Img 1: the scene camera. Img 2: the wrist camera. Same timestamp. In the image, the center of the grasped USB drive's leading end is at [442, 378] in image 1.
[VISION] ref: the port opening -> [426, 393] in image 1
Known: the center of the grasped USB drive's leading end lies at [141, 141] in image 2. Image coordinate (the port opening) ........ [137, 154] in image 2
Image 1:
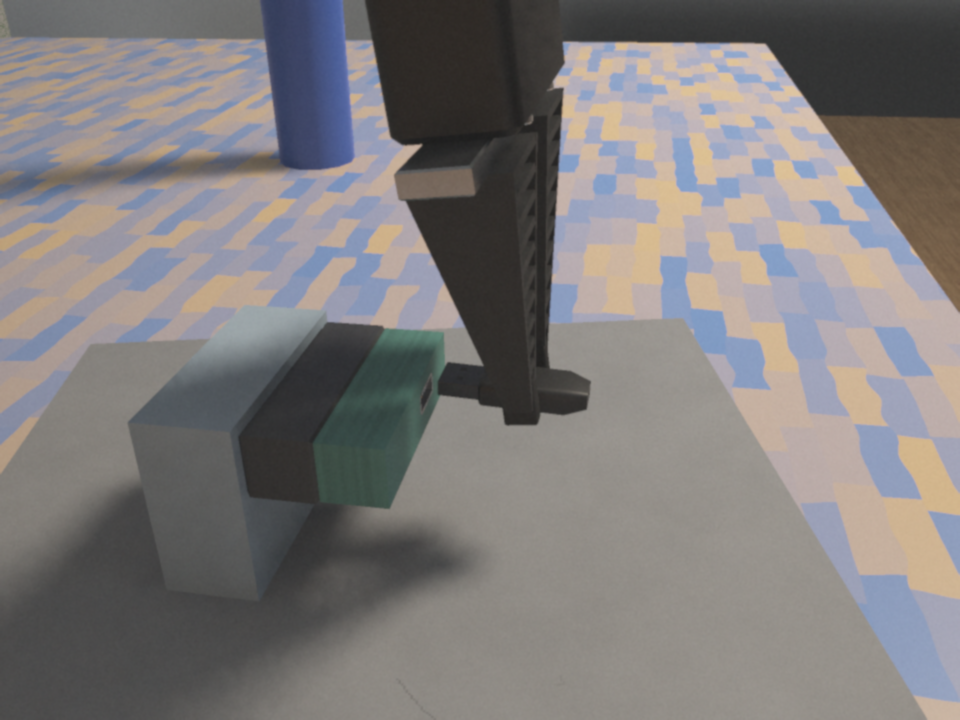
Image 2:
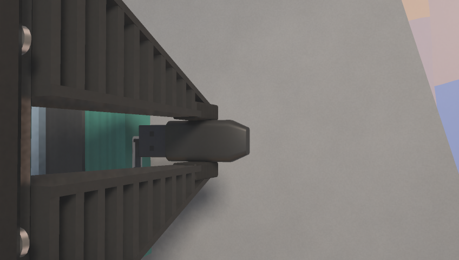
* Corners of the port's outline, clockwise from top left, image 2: [133, 138], [140, 138], [140, 170], [133, 171]

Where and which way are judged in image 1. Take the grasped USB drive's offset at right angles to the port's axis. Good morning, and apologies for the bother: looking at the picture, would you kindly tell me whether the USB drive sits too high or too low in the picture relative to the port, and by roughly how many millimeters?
Too high, by 5 mm

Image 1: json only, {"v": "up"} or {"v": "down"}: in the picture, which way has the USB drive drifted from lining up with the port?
{"v": "up"}
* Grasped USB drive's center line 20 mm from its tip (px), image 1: [510, 386]
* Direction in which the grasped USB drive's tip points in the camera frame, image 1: [-0.98, -0.11, 0.17]
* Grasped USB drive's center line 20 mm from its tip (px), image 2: [189, 141]
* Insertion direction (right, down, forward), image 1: [-0.98, -0.07, 0.17]
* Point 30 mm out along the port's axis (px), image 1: [531, 402]
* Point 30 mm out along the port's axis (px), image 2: [208, 153]
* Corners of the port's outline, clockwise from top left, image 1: [431, 375], [431, 390], [421, 412], [420, 397]

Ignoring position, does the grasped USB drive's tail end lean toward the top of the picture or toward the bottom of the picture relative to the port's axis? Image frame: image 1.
Down

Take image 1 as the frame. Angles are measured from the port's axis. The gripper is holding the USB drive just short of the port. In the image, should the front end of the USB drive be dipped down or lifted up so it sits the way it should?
down
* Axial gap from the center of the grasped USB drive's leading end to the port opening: 4 mm
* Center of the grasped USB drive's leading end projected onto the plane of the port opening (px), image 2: [133, 141]
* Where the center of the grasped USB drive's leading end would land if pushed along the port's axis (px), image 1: [430, 377]

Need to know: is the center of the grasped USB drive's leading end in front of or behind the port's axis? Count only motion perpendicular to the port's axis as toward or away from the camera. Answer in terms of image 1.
Behind

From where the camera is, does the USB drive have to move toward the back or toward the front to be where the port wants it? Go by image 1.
front

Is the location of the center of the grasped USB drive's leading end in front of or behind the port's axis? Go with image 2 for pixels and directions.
In front
